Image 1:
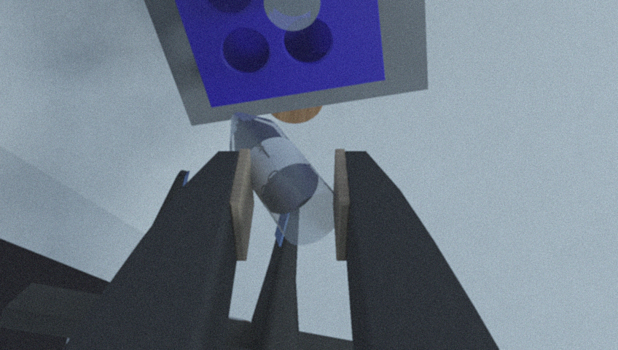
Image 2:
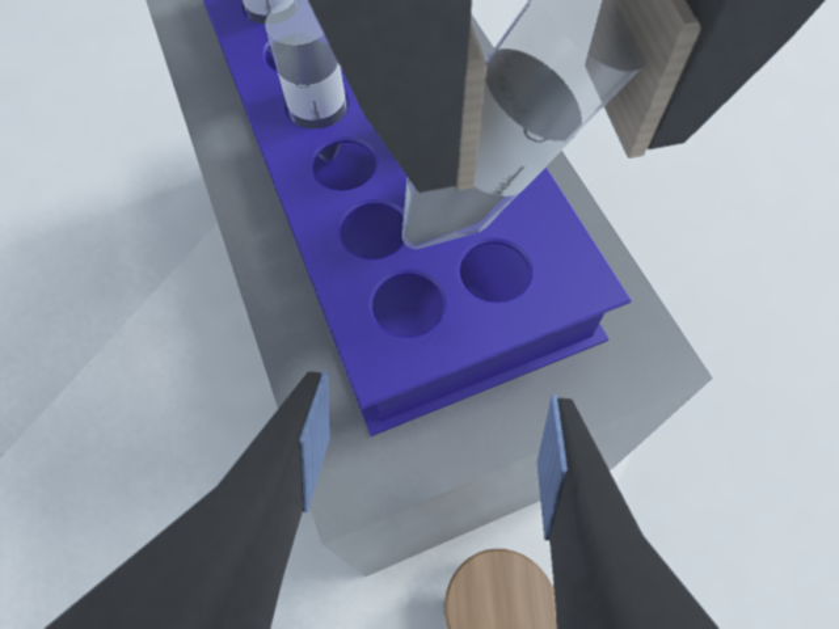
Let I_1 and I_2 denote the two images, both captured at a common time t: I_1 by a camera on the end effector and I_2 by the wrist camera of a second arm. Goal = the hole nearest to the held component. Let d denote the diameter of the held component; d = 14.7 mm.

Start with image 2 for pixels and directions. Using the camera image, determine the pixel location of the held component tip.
x=412, y=239
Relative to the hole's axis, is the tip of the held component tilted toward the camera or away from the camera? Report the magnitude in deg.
1° toward
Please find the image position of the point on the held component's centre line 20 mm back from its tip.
x=474, y=165
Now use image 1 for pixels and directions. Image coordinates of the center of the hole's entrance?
x=245, y=52
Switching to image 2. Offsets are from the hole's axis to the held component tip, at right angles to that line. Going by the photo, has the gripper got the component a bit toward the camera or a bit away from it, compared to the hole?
A bit toward the camera, 5 mm.
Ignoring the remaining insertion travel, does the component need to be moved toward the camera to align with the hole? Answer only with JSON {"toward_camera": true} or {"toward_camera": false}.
{"toward_camera": false}
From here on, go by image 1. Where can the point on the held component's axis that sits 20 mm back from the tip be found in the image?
x=266, y=156
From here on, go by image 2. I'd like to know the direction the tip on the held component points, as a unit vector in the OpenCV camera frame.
[-0.44, 0.45, 0.78]
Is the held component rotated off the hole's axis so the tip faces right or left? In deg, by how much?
28° left
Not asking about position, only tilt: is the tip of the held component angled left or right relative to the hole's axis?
left
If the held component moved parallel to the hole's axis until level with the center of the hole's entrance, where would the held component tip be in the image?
x=417, y=324
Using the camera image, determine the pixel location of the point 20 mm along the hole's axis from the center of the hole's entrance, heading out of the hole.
x=403, y=254
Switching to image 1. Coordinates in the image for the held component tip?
x=237, y=117
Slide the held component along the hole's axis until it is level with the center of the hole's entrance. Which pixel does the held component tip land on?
x=249, y=67
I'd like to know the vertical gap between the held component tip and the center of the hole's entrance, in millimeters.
33
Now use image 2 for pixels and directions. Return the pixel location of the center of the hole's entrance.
x=407, y=302
